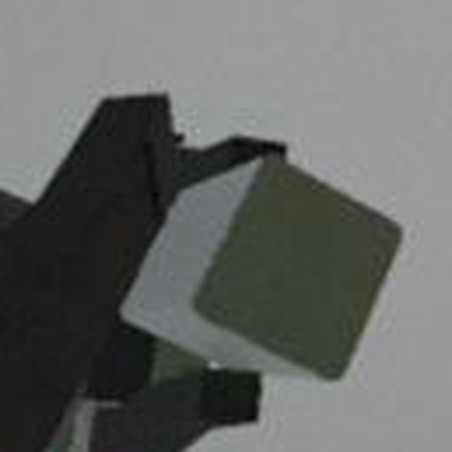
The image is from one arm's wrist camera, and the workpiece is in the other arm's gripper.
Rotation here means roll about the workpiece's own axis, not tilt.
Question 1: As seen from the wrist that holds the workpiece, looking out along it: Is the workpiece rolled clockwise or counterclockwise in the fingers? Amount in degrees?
19.6° counterclockwise
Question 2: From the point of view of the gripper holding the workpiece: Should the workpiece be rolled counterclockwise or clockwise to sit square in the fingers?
Clockwise
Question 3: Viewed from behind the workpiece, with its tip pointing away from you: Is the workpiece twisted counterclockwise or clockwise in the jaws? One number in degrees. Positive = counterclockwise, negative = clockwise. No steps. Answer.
19.6
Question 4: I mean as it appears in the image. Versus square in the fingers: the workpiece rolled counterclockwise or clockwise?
Clockwise
